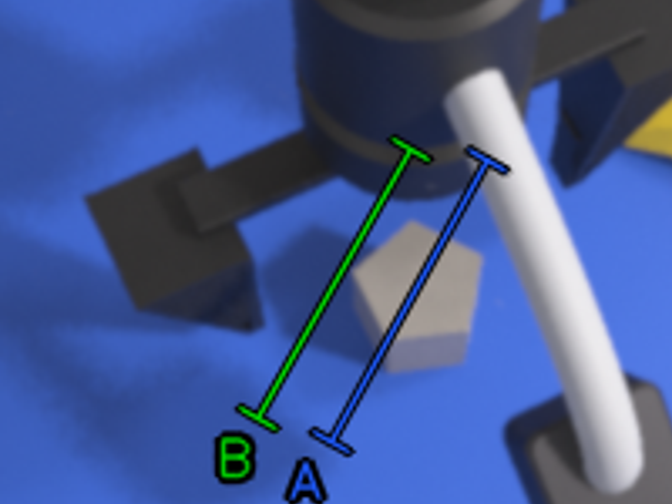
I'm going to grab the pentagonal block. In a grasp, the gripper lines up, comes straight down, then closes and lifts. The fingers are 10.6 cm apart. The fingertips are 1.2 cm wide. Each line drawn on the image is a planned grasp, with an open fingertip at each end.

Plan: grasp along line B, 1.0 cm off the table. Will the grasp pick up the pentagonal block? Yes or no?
No
